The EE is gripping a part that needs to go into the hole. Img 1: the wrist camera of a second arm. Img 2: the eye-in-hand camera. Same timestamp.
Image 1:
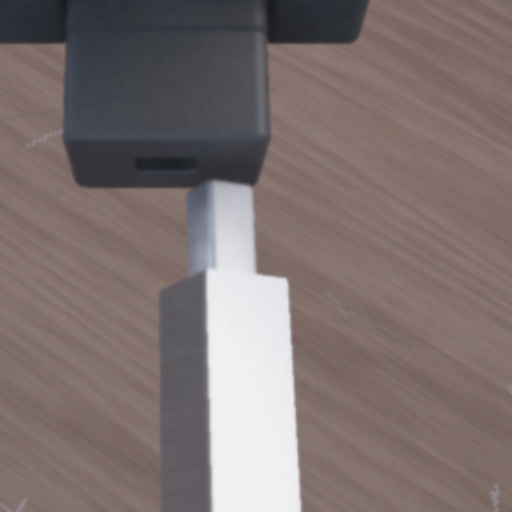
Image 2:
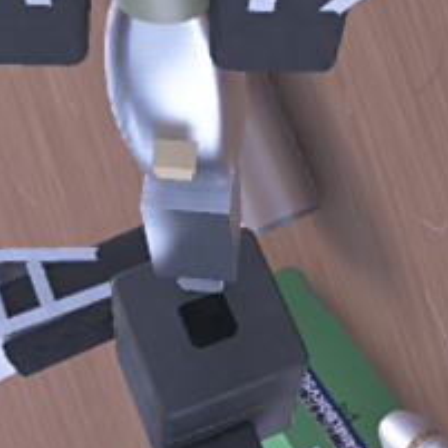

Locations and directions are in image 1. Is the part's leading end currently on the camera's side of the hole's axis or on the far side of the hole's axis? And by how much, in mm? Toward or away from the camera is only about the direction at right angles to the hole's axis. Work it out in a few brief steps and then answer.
Image 1: leading end at x=219, y=190, hole at x=166, y=165
Image 2: leading end at x=203, y=270, hole at x=208, y=318
Let g be the gap along the axis, d the offset away from image 1's camera, and s the offset to the right in image 1
s ≈ 4.7 mm
In image 1 it looks 2.2 mm out along the axis: 0.97 g + 0.25 d - 0.01 s = 2.2
In image 2 it looks -1.0 mm across the axis (right is positive): 0.88 d - 0.47 s = -1.0
Solving: g = 2.0 mm, d = 1.4 mm
Answer: Far side, 1.4 mm
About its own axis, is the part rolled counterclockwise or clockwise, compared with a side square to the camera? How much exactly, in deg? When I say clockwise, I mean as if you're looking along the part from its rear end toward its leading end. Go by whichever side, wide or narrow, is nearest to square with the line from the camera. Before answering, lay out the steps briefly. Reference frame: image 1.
Across its leading end, its midline runs from x=195, y=186 to x=241, y=193
Square to the camera, that would run from x=192, y=190 to x=245, y=189
So it's rolled about 31° clockwise
Answer: Clockwise, 31°
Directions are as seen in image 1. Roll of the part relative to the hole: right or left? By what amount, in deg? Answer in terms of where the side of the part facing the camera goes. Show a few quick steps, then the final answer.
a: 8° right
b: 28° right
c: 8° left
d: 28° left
Across its leading end, its midline runs from x=195, y=186 to x=241, y=193
Matched to the hole, that would run from x=192, y=190 to x=245, y=189
So it's rolled about 28° right
Answer: b
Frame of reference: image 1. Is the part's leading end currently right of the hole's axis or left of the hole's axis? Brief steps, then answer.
Leading end at x=219, y=190, hole at x=166, y=165
Gap along the axis ≈ 1.9 mm
Pushed straight in, it lands at x=218, y=169
Its miss has a component of 52.0 px right
Scale that way ≈ 11.13 px/mm
Offset = 52.0 / 11.13 = 4.7 mm
Answer: Right
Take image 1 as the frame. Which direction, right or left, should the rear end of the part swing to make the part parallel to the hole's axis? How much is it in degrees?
Left, 1°
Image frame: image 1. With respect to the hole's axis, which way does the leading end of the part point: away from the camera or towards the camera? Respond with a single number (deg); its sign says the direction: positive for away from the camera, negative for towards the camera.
4
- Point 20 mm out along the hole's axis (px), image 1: x=166, y=401
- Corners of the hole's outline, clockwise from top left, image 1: x=135, y=157, x=197, y=157, x=196, y=173, x=136, y=173
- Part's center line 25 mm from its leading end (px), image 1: x=228, y=491
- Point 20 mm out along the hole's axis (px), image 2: x=213, y=251
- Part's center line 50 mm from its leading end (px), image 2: x=173, y=64
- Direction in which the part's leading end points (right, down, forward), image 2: [0.07, 0.50, 0.86]
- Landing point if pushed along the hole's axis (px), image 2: x=202, y=277
